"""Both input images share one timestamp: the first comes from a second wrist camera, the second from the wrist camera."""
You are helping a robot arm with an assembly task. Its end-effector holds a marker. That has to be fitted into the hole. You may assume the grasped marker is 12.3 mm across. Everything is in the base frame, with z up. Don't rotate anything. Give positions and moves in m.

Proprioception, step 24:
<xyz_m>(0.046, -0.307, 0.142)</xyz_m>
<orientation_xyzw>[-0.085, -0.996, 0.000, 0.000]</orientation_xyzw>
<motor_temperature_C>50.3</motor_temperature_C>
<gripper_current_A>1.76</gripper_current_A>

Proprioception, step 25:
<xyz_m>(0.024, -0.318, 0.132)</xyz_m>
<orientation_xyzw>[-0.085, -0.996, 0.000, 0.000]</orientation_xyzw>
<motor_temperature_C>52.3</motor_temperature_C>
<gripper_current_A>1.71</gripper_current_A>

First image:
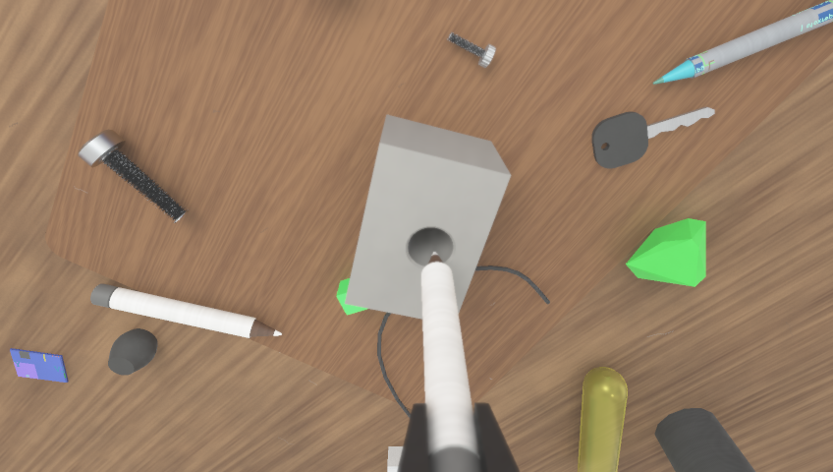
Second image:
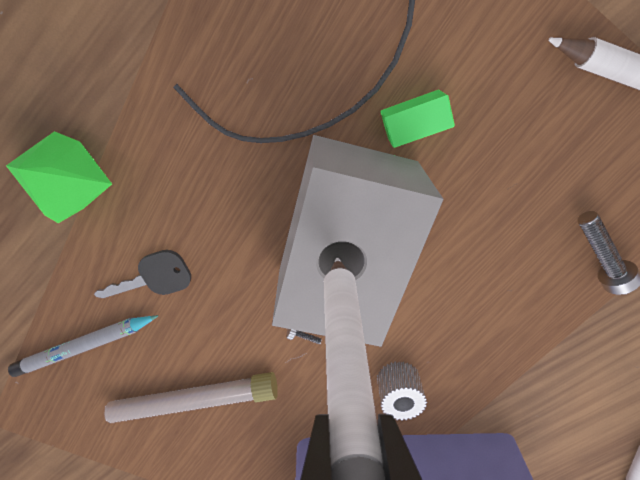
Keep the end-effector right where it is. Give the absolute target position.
(0.024, -0.318, 0.132)
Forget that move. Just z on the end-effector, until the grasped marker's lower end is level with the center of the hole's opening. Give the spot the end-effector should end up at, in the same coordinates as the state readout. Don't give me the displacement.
(0.024, -0.318, 0.132)
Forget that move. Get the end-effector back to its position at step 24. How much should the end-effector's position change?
(0.022, 0.011, 0.010)
